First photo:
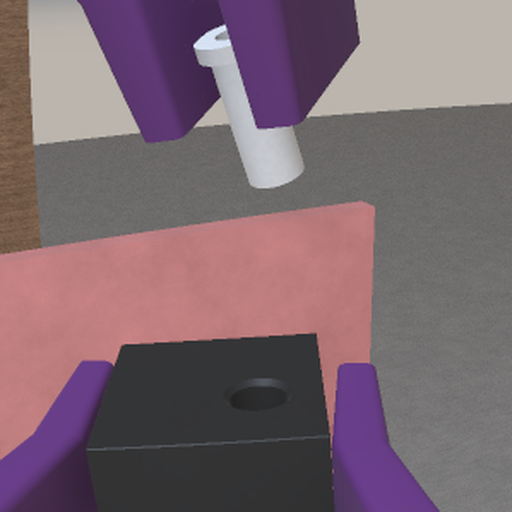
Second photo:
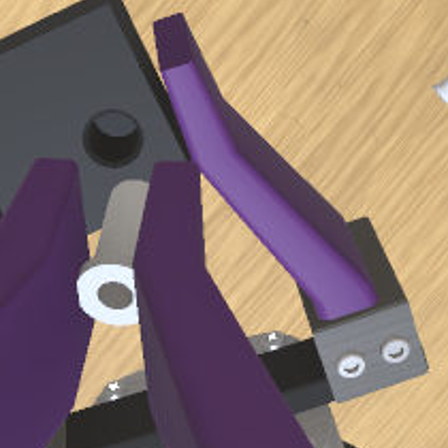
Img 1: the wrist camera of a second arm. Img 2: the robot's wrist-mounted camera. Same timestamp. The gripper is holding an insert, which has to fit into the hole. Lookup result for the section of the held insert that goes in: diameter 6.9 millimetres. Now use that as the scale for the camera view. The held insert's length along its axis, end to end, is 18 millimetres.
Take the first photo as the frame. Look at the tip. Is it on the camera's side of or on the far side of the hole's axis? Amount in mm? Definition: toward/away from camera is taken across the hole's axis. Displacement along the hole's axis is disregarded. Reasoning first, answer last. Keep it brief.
The first photo: tip at (276, 173), hole at (258, 393)
The second photo: tip at (136, 201), hole at (113, 138)
Let g be the gap along the axis, d the offset away from the first photo's camera, and s the offset to the right in the first photo
s ≈ 4.2 mm
In the first photo it looks 25.9 mm out along the axis: 0.89 g + 0.45 d - 0.01 s = 25.9
In the second photo it looks 7.4 mm out along the axis: 0.29 g - 0.76 d - 0.58 s = 7.4
Solving: g = 29.9 mm, d = -1.5 mm
=> camera's side, 1.5 mm
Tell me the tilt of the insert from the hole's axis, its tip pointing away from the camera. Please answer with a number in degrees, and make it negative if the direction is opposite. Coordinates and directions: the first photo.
12
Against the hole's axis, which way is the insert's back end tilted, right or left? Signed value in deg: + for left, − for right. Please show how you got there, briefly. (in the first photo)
Tip at (276, 173)
10 mm back along its center line: (253, 98)
If it were straight, that would be at (272, 91)
The difference has a component of 19.9 px left
At about 8.6 px/mm, that's 19.9 / 8.6 = 2.3 mm
Its back end leans asin(2.3 / 10) = 13° that way, so its tip points right
=> 13
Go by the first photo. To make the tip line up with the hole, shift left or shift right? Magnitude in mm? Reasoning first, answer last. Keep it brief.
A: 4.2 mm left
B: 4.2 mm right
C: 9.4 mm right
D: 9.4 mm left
Tip at (276, 173), hole at (258, 393)
Gap along the axis ≈ 29.8 mm
Pushed straight in, it lands at (290, 396)
Its miss has a component of 32.1 px right
Scale that way ≈ 7.57 px/mm
Offset = 32.1 / 7.57 = 4.2 mm
=> A
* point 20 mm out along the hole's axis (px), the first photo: (246, 250)
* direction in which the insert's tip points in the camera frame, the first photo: [0.22, 0.81, 0.55]
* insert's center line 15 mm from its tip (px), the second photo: (119, 277)
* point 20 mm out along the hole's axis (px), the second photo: (106, 181)
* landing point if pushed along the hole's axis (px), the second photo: (142, 135)
